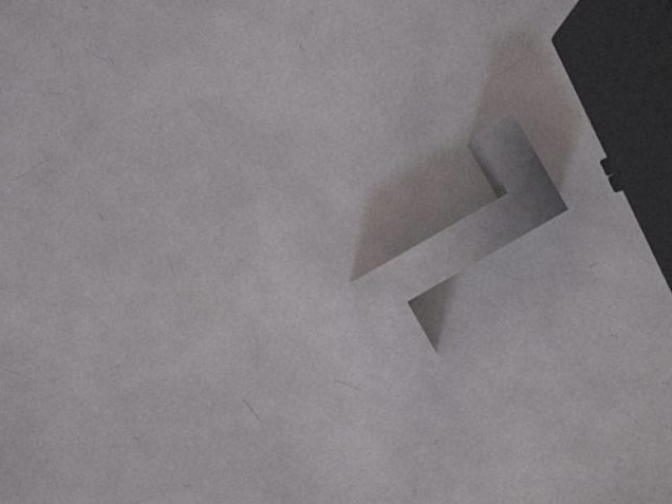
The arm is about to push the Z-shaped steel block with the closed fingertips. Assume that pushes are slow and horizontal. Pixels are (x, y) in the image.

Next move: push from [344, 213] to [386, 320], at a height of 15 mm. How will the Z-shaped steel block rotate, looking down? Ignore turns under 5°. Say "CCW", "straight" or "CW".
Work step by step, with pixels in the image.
In the image, it goes mostly down.
The center of mass is at [454, 248].
The push's line passes left of the center of mass.
Pushing down, left of the center of mass, turns it counterclockwise.
Answer: CCW
